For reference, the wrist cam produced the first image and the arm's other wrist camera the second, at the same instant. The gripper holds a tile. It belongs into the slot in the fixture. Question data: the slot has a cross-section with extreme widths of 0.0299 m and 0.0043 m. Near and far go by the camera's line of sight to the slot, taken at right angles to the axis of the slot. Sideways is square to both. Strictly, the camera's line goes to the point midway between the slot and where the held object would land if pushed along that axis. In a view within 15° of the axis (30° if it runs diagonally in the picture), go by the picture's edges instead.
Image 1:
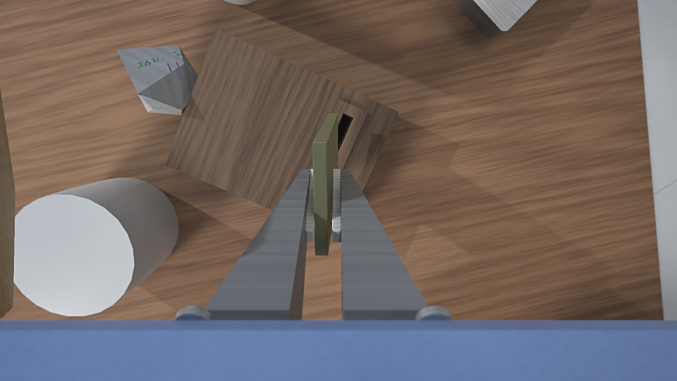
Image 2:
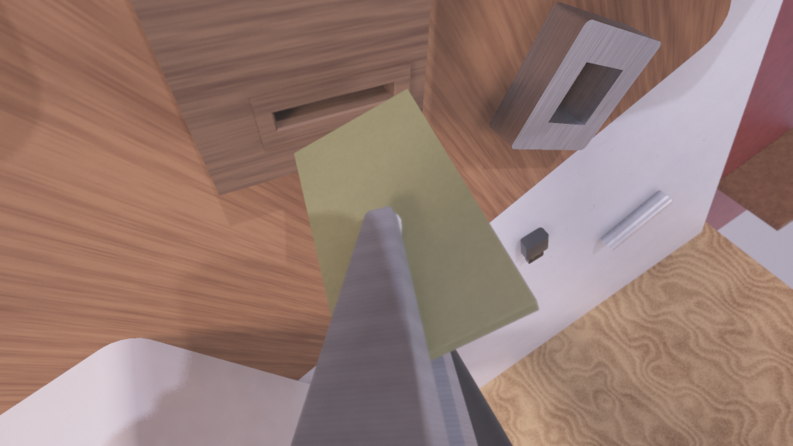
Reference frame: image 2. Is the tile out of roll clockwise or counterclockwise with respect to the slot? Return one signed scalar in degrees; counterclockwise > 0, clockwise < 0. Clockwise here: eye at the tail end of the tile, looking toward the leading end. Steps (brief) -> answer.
Across its leading end, its midline runs from (297, 157) to (409, 94)
Matched to the slot, that would run from (287, 137) to (413, 115)
So it's rolled about 24° counterclockwise
Final answer: 24
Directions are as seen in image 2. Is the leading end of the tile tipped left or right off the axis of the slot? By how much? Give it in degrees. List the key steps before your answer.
Leading end at (352, 126)
50 mm back along its center line: (432, 324)
If it were straight, that would be at (478, 308)
The difference has a component of 46.0 px left
At about 6.72 px/mm, that's 46.0 / 6.72 = 6.8 mm
Its tail end leans asin(6.8 / 50) = 8° that way, so its leading end points right
Final answer: right, 8 degrees
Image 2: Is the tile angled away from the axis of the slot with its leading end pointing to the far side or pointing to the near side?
far side
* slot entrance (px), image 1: (333, 150)
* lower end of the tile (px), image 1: (333, 152)
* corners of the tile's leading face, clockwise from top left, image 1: (328, 113), (337, 113), (338, 188), (329, 188)
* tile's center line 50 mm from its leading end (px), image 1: (322, 196)
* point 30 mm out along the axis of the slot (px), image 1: (334, 157)
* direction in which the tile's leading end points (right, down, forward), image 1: [0.05, -0.30, 0.95]
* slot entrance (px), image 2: (338, 105)
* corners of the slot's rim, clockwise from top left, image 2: (274, 113), (395, 83), (394, 98), (278, 129)
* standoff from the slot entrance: 9.0 mm
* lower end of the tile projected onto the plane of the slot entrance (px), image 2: (338, 105)
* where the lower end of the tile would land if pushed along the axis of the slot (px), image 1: (333, 150)
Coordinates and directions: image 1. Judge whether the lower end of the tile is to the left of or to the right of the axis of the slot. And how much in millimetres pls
left, 0.1 mm
